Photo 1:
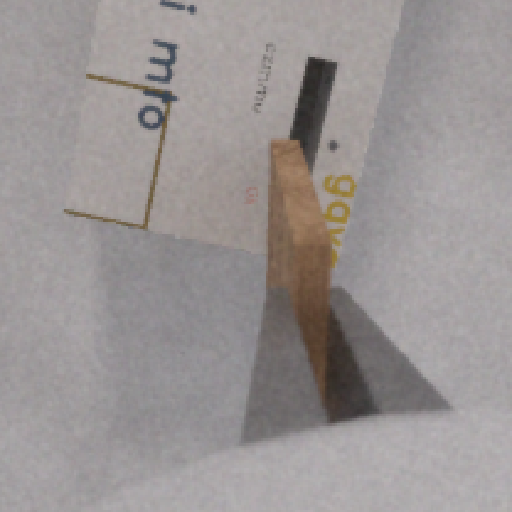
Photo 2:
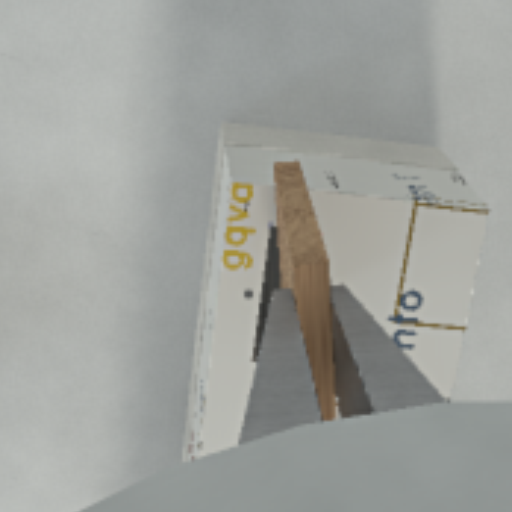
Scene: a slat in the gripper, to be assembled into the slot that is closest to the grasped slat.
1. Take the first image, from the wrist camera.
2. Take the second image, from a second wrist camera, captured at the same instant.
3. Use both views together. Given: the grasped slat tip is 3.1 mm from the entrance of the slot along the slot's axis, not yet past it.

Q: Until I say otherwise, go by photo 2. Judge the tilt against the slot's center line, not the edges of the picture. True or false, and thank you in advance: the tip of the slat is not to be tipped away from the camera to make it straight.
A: True
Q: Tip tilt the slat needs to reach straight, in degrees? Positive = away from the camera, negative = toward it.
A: -2°
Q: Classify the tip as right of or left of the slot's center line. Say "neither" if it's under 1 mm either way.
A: Right
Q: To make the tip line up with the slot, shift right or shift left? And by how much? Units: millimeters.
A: Left, 6.7 mm
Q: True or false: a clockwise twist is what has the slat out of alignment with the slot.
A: False
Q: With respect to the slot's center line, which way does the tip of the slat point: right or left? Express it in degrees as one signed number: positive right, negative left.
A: 1
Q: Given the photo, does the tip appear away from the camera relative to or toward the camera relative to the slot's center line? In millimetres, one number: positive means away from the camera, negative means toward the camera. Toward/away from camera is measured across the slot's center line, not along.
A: -14.3
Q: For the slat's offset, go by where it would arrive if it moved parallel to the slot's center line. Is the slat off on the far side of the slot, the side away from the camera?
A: No
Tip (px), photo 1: (281, 217)
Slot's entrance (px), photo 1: (304, 139)
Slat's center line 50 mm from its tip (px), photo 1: (299, 300)
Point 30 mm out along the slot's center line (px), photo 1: (312, 170)
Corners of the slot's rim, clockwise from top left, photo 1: (308, 55), (338, 62), (301, 219), (271, 213)
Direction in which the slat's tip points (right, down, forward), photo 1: [-0.01, -0.35, 0.94]
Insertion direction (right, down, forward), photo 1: [0.01, -0.33, 0.95]
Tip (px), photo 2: (290, 233)
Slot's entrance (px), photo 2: (274, 296)
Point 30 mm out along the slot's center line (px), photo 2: (286, 351)
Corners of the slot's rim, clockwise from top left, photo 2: (270, 225), (298, 228), (278, 364), (251, 361)
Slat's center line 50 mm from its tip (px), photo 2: (307, 315)
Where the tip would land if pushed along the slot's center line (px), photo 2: (289, 229)
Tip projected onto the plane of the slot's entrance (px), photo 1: (281, 213)
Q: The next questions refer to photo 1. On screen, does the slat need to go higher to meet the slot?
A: Yes
